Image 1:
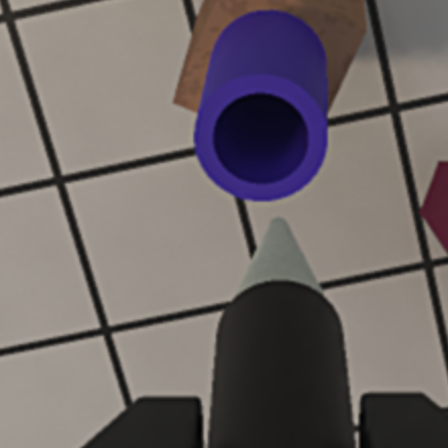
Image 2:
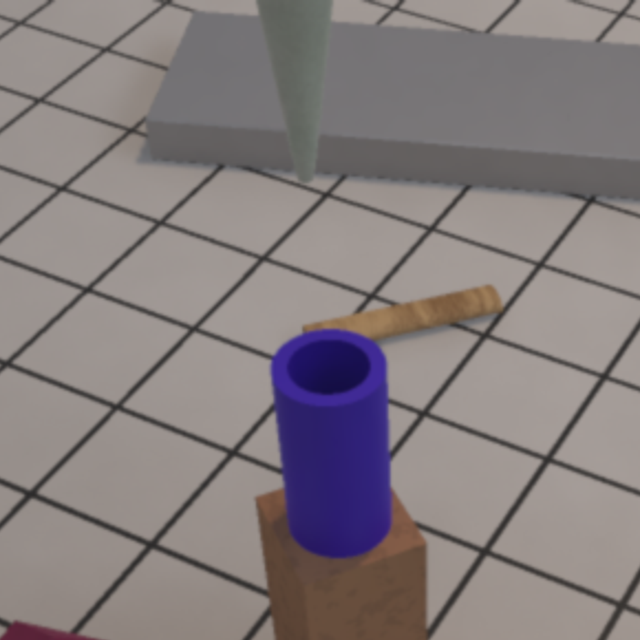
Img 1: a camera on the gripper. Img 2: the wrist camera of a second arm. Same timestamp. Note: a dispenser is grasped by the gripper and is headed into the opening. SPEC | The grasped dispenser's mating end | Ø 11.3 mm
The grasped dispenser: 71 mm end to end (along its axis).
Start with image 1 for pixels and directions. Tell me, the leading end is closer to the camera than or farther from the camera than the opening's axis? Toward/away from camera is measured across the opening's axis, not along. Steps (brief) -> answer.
Image 1: leading end at (278, 226), opening at (260, 139)
Image 2: leading end at (305, 177), opening at (328, 366)
Let g be the gap along the axis, d the offset away from image 1's camera, and s the offset to the right in image 1
s ≈ 3.1 mm
In image 1 it looks 9.7 mm out along the axis: 0.32 g + 0.95 d - 0.02 s = 9.7
In image 2 it looks 25.0 mm out along the axis: 0.76 g + 0.51 d - 0.4 s = 25.0
Solving: g = 35.7 mm, d = -1.7 mm
Final answer: closer
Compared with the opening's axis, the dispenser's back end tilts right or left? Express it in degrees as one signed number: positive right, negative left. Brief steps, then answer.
Leading end at (278, 226)
50 mm back along its center line: (281, 414)
If it were straight, that would be at (263, 443)
The difference has a component of 15.0 px right
At about 11.65 px/mm, that's 15.0 / 11.65 = 1.3 mm
Its back end leans asin(1.3 / 50) = 1° that way, so its leading end points left
Final answer: 1
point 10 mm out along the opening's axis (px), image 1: (258, 163)
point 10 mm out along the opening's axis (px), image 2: (325, 315)
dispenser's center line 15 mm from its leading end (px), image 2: (299, 76)
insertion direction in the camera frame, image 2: [-0.02, 0.61, 0.79]
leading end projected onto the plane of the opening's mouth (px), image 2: (321, 381)
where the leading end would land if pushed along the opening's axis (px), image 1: (285, 128)
